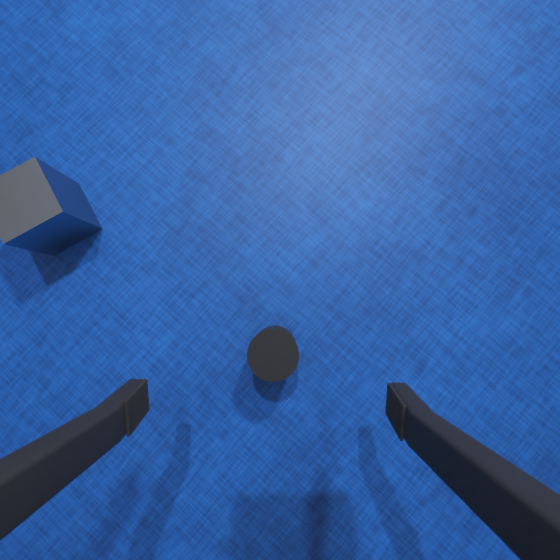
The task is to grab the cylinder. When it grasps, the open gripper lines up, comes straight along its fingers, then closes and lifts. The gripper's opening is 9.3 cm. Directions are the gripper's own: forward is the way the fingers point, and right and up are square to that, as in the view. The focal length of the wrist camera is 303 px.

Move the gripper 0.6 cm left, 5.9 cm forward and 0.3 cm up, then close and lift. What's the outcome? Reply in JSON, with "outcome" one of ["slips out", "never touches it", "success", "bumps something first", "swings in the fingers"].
{"outcome": "success"}

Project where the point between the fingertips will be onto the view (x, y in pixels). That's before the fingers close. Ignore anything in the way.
(262, 335)

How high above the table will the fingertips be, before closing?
0.7 cm
